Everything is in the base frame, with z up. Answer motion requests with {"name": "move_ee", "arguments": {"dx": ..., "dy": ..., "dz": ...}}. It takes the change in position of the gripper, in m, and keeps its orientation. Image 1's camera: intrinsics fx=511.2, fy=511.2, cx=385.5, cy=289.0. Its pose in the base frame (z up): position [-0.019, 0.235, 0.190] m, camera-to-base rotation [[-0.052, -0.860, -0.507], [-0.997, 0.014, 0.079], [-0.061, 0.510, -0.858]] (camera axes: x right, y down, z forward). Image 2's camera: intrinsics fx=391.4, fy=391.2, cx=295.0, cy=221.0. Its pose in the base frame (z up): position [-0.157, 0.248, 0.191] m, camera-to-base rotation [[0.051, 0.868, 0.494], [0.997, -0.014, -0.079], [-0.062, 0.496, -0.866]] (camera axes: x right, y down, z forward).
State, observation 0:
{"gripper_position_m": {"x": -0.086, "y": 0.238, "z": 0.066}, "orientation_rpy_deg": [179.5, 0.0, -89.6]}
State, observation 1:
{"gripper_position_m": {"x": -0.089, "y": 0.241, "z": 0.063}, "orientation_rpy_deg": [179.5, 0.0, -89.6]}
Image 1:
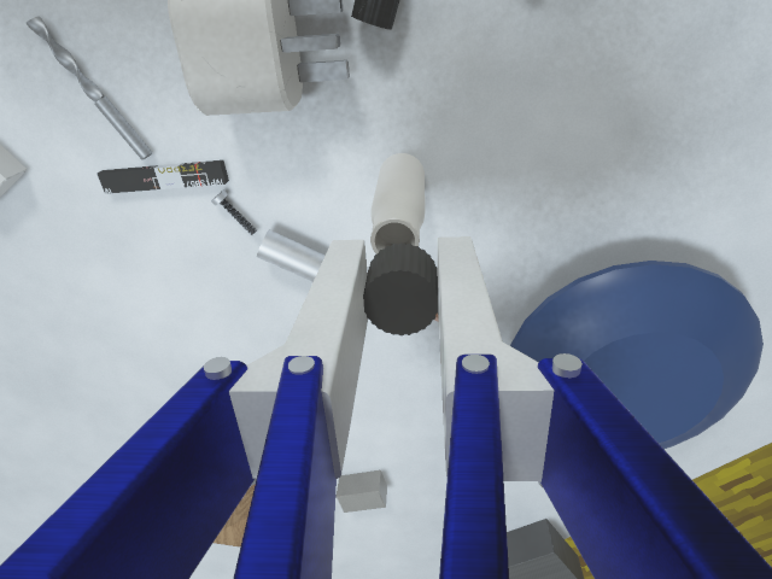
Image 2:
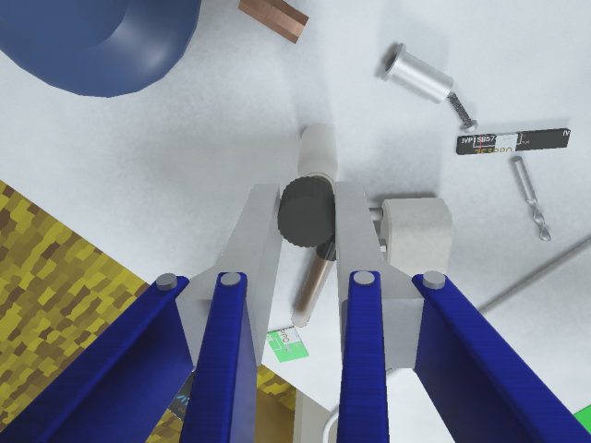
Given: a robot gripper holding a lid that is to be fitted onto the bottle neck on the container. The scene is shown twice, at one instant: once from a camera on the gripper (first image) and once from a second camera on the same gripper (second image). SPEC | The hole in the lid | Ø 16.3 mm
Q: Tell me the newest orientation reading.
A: [179.5, 0.0, -89.6]

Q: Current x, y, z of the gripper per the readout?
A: {"x": -0.089, "y": 0.241, "z": 0.063}
